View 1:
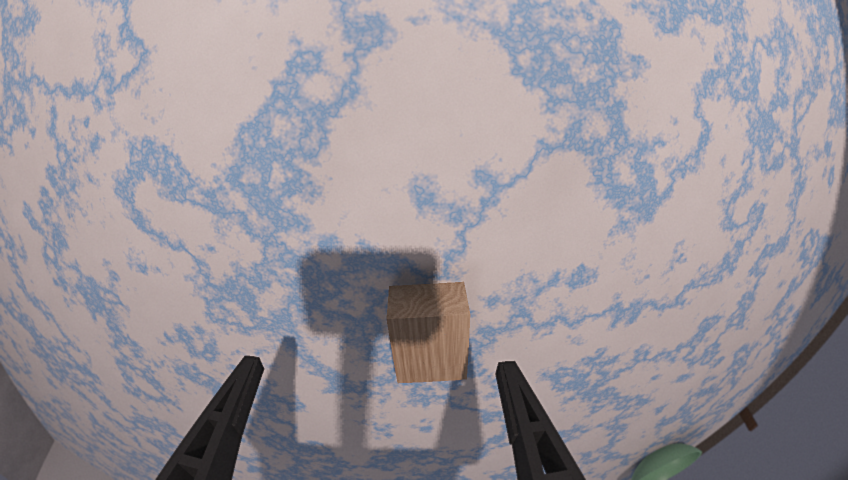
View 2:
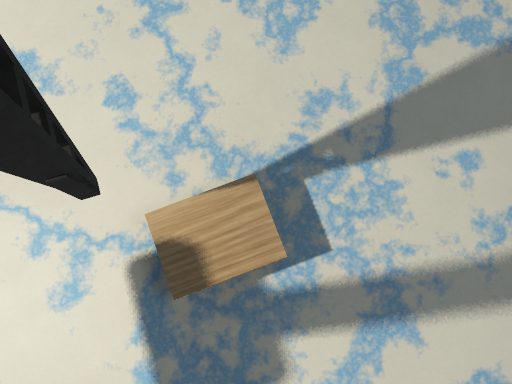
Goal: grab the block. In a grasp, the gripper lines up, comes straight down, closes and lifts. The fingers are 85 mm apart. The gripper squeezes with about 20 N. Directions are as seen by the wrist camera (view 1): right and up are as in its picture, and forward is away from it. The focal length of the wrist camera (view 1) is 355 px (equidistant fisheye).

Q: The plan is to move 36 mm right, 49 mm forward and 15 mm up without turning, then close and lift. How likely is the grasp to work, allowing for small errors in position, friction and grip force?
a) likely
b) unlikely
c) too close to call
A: b
